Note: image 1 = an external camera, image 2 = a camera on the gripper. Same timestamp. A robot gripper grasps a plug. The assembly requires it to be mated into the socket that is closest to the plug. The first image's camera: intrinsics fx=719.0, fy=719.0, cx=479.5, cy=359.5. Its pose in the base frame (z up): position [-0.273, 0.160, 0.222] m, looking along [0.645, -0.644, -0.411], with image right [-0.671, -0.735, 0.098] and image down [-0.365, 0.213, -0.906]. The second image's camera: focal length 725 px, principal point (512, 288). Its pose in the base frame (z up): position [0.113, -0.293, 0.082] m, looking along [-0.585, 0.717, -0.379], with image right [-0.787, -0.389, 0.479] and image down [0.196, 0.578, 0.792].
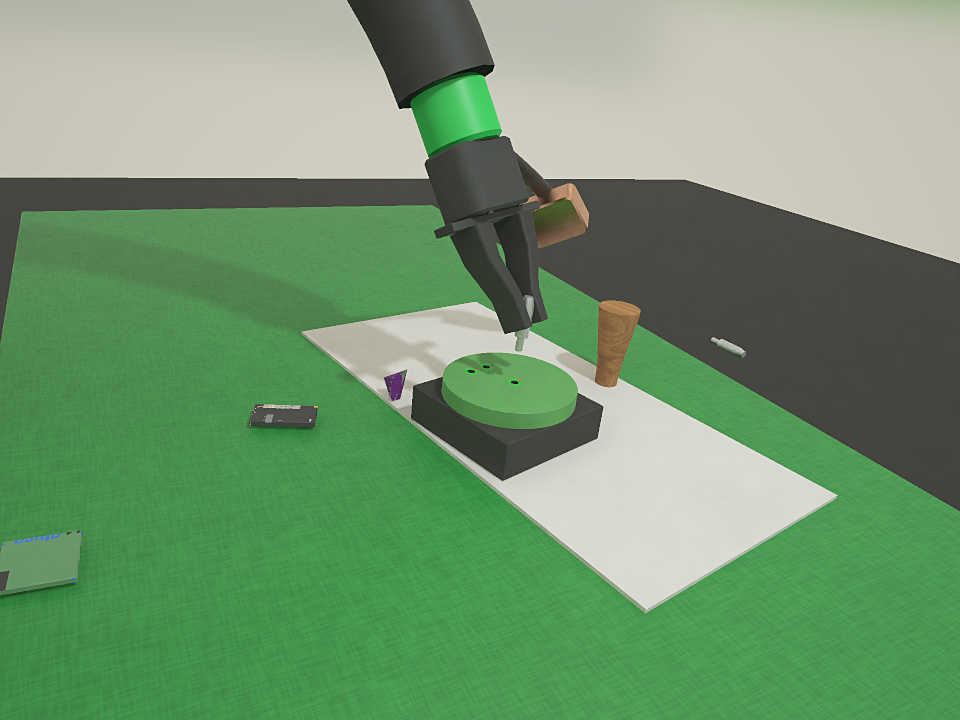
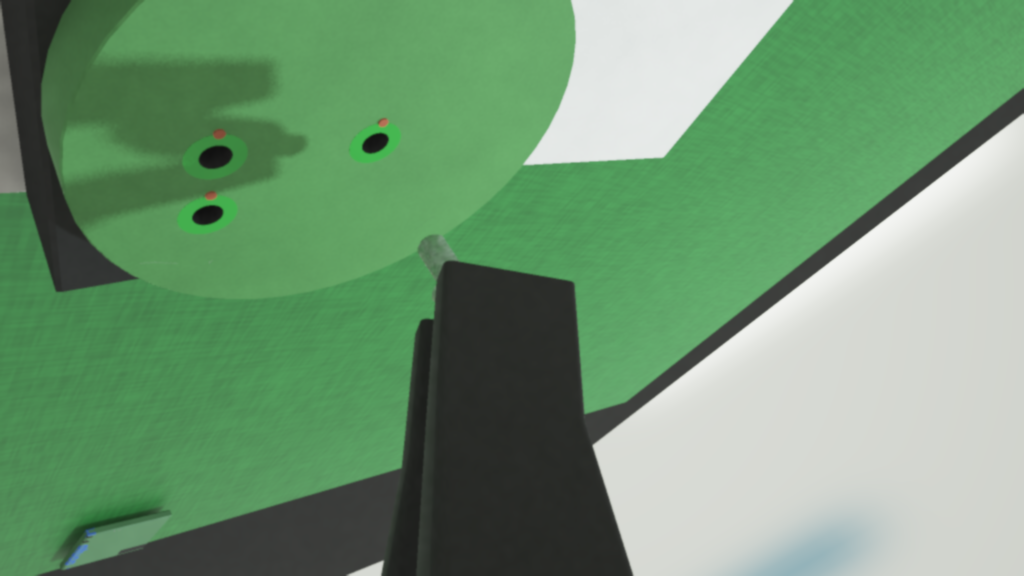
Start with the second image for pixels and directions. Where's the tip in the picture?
(428, 242)
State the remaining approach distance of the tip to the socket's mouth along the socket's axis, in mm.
25.4 mm
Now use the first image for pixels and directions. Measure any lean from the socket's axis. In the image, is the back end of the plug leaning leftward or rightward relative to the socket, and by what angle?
Rightward, 4°
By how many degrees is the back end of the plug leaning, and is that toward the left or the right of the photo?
4°, toward the right.
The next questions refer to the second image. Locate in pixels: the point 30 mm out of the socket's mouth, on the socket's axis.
(442, 260)
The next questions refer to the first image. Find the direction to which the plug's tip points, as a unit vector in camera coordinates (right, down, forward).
[-0.17, 0.93, 0.33]
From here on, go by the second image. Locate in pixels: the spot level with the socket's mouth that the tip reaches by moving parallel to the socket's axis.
(372, 143)
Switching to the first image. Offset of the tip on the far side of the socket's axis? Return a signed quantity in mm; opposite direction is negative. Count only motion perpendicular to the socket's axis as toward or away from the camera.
0.4
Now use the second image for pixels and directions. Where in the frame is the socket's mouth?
(375, 143)
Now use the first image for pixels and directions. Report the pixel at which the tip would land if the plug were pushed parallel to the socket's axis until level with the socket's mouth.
(514, 382)
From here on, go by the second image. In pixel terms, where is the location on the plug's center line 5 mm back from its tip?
(441, 261)
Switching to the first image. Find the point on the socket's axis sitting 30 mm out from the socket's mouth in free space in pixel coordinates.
(519, 345)
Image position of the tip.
(518, 350)
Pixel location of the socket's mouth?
(514, 382)
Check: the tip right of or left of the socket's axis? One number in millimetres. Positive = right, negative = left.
-0.4
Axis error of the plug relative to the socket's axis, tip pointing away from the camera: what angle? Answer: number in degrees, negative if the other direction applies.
-5
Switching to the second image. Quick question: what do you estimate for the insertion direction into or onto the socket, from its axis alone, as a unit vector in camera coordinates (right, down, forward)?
[-0.48, -0.79, 0.38]
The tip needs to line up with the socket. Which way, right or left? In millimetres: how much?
right, 0.5 mm
